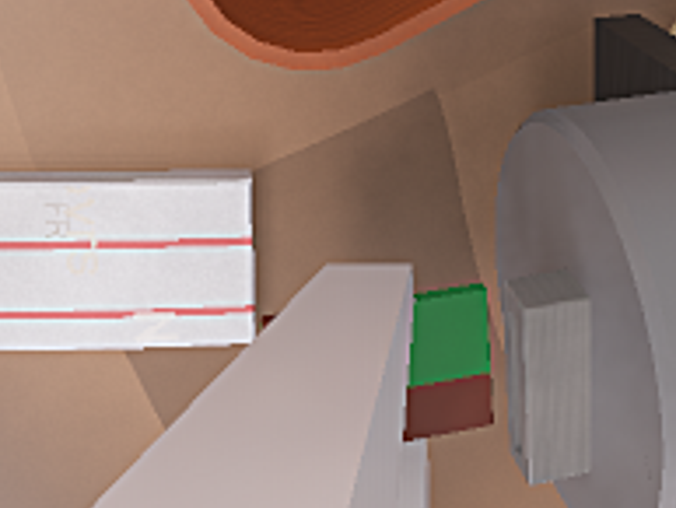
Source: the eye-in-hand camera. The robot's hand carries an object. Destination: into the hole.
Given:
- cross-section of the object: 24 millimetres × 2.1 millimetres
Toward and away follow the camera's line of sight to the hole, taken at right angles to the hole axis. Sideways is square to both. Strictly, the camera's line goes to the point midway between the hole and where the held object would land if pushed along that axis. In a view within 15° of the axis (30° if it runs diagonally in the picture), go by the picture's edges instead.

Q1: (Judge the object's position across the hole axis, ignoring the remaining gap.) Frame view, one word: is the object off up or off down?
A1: up
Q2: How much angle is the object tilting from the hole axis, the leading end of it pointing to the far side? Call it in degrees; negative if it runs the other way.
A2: 0
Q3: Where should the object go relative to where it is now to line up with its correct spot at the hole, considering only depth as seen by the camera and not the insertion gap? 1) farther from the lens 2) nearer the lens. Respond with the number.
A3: 2
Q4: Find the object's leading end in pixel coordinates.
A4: [488, 355]
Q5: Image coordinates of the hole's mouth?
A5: [515, 387]
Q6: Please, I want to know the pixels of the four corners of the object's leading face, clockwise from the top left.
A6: [483, 282], [487, 289], [494, 424], [489, 416]
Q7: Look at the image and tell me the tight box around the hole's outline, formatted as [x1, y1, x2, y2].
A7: [509, 310, 521, 458]
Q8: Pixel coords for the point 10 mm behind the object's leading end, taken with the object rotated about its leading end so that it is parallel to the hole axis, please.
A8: [422, 368]
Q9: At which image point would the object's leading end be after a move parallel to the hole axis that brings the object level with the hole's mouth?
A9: [502, 353]
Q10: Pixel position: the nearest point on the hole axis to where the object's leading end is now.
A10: [501, 389]
